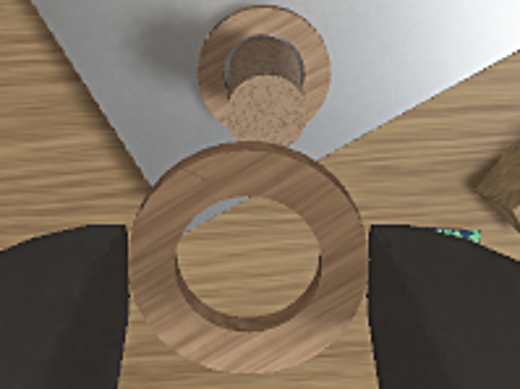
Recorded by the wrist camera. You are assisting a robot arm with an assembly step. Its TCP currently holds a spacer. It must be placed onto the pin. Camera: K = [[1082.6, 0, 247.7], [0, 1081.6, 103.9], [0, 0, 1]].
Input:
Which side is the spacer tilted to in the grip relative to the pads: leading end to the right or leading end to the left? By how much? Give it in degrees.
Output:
0 deg
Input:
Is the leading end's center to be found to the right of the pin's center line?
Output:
No
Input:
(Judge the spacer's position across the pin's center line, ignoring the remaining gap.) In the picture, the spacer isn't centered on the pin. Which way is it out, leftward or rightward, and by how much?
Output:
Leftward, 3.8 mm
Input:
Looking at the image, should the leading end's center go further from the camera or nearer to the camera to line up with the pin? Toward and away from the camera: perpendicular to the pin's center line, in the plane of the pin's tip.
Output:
Further
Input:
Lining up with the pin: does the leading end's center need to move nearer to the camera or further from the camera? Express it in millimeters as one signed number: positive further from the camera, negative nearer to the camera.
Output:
3.6
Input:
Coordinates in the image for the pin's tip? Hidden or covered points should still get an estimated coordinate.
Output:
(266, 114)
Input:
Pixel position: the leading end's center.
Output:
(248, 252)
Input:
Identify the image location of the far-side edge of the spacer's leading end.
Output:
(251, 357)
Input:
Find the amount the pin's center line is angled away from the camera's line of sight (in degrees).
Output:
16 deg
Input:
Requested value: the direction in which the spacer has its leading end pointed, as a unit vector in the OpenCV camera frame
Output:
[0.00, -0.27, 0.96]
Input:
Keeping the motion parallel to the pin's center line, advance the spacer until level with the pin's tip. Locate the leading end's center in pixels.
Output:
(248, 98)
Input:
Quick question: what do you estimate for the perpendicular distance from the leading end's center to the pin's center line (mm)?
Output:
5.2 mm
